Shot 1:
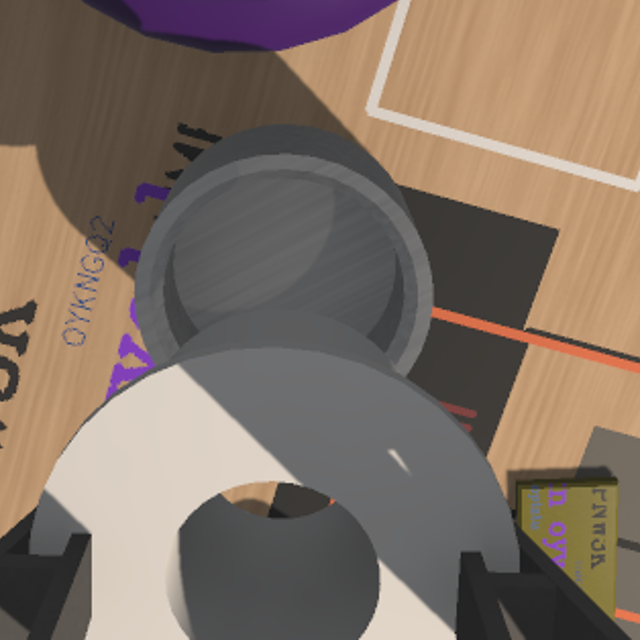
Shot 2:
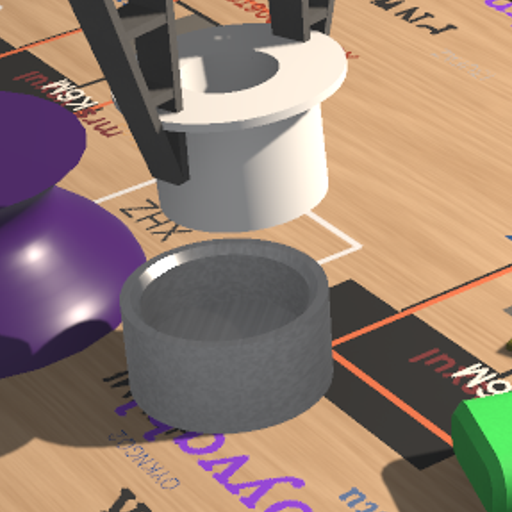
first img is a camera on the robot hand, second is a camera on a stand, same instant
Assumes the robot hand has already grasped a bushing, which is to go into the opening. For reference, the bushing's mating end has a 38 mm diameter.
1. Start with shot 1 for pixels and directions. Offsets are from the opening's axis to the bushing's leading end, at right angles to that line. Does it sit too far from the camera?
Yes.
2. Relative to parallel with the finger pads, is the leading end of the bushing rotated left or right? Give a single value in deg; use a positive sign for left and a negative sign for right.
-1
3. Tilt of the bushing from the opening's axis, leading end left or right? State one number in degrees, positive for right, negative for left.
1
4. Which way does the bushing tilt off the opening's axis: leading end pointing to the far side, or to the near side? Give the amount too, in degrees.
Far side, 3°
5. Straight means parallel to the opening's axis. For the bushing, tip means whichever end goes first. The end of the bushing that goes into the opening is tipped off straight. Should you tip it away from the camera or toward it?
toward
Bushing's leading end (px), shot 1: (280, 443)
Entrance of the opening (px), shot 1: (283, 299)
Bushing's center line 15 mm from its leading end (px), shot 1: (277, 504)
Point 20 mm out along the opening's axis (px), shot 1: (281, 353)
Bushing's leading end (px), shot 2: (243, 191)
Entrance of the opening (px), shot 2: (223, 290)
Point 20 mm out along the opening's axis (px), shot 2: (217, 215)
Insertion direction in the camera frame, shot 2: [0.07, 0.82, 0.57]
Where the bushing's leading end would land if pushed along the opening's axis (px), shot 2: (252, 301)
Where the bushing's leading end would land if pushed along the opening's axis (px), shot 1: (283, 349)
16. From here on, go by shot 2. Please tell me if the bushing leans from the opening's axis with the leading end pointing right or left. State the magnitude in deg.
Right, 3°
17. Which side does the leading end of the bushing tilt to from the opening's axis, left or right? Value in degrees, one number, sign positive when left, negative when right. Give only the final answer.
-3
